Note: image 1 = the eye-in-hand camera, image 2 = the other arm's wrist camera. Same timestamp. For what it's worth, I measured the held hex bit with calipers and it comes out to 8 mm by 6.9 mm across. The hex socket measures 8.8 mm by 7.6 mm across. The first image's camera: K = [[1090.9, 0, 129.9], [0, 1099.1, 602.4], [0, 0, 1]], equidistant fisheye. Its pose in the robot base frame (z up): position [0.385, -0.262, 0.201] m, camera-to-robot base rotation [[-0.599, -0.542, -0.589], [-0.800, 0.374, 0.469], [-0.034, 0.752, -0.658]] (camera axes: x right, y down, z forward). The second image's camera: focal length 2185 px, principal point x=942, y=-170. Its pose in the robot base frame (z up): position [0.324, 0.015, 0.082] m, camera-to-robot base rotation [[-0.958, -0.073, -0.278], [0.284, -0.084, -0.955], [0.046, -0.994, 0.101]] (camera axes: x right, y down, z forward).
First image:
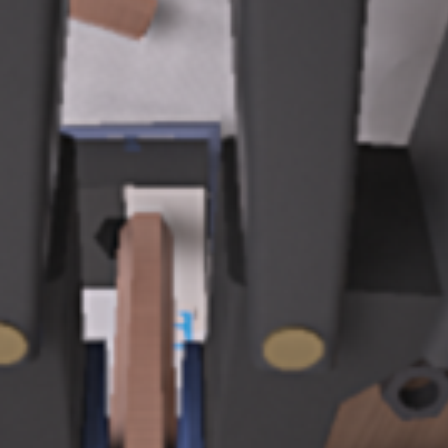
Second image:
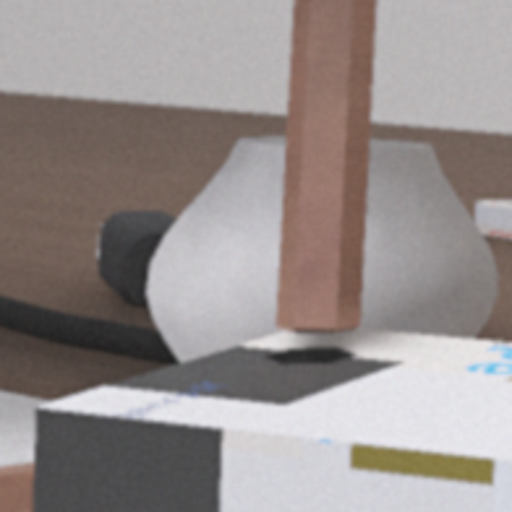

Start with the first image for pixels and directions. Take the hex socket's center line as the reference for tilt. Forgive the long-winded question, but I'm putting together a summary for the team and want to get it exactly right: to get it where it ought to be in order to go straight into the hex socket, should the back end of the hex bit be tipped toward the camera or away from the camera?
Away

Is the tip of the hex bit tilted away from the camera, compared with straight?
Yes

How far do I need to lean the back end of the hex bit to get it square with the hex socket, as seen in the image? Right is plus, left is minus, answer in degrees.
-4.4°

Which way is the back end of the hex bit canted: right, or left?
It's canted right.

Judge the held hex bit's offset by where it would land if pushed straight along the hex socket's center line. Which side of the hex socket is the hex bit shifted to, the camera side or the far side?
The camera side, 2.9 mm.
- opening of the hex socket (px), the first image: x=121, y=237
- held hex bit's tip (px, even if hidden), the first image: x=146, y=231
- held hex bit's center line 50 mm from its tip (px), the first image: x=143, y=430
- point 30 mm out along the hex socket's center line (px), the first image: x=96, y=349
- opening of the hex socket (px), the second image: x=310, y=355
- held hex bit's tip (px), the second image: x=318, y=330
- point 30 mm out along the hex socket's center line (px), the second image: x=321, y=40
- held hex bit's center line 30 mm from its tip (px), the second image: x=334, y=22
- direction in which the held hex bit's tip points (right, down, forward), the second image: [-0.02, 0.99, -0.13]
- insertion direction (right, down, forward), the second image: [-0.02, 1.00, -0.03]
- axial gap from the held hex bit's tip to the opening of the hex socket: 1.5 mm
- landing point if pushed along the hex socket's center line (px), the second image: x=317, y=345
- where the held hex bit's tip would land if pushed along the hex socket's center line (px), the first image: x=147, y=226
